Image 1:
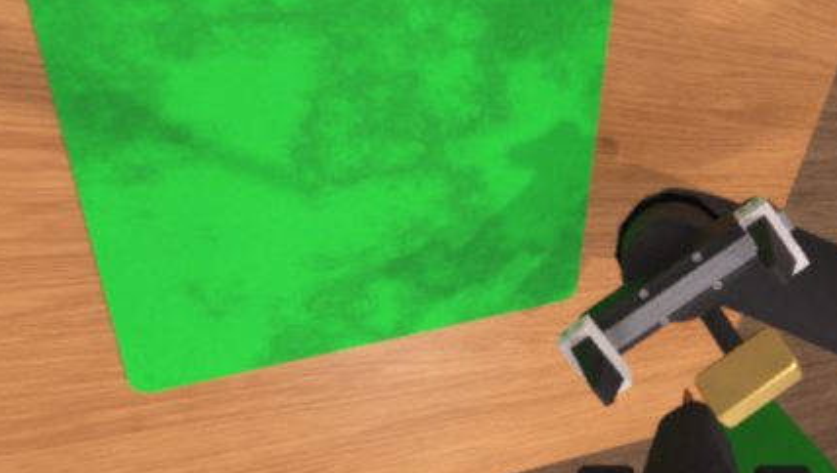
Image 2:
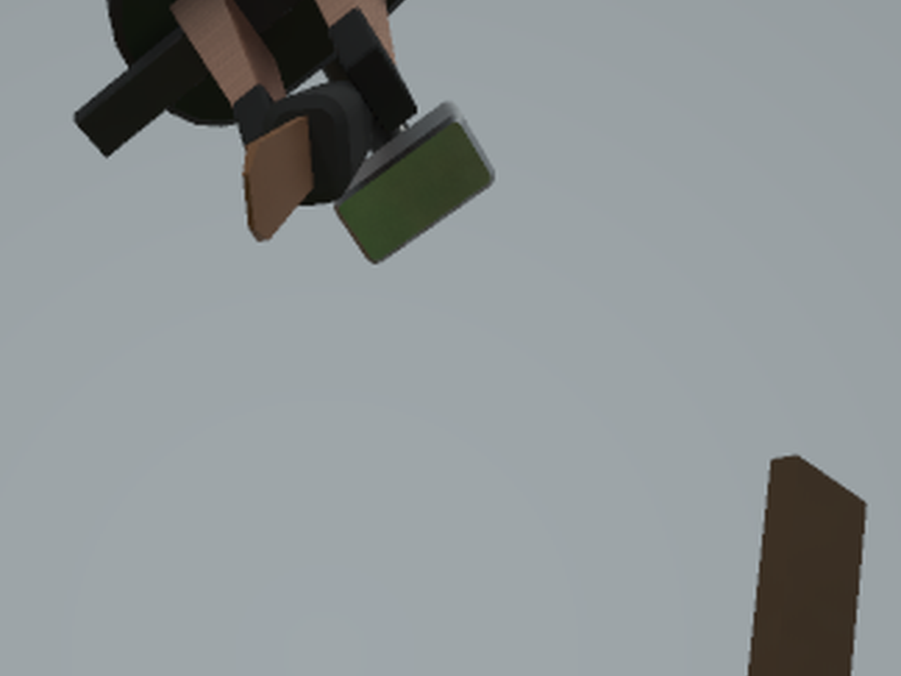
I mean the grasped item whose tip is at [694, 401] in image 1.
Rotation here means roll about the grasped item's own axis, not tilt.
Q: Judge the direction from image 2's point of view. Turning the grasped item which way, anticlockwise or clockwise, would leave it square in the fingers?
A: anticlockwise

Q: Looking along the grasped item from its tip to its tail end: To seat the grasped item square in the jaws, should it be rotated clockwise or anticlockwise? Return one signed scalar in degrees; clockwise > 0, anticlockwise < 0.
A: -30

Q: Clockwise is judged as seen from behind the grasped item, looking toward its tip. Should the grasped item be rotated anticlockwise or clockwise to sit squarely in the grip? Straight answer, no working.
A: clockwise

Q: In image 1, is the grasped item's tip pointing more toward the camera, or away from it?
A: away
